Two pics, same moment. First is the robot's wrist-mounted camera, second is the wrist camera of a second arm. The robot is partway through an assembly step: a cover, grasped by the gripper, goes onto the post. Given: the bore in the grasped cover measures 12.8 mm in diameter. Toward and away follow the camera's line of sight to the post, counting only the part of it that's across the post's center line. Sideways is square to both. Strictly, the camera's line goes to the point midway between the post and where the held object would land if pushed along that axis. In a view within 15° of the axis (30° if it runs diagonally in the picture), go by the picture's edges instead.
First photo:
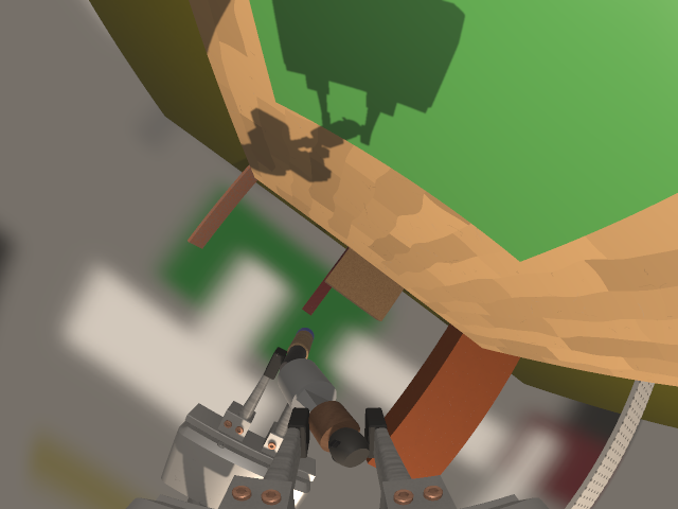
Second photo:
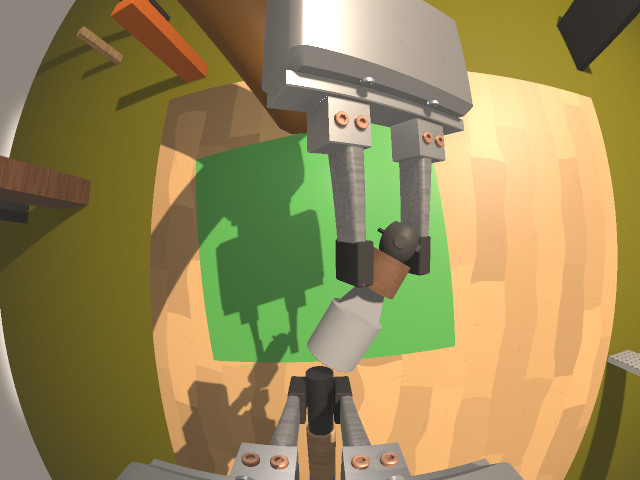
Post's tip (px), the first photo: [289, 371]
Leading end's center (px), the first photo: [298, 376]
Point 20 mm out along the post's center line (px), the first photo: [283, 384]
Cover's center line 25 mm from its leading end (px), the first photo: [316, 404]
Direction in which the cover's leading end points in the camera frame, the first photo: [-0.46, -0.19, 0.87]
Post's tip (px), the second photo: [319, 372]
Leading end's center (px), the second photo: [330, 355]
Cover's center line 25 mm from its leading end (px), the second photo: [360, 307]
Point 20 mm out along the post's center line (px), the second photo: [318, 332]
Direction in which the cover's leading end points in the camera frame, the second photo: [-0.49, 0.87, 0.07]
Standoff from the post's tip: 8 mm
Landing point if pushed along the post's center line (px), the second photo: [330, 369]
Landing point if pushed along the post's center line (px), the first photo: [299, 371]

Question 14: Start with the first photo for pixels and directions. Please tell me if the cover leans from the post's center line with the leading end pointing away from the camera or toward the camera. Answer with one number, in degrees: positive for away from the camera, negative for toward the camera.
-2.6

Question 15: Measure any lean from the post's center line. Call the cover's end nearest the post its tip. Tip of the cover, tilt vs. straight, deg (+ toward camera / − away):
2.6°

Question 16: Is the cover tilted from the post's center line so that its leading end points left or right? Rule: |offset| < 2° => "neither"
Left

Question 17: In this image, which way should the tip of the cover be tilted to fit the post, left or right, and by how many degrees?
Right, 30.2 degrees
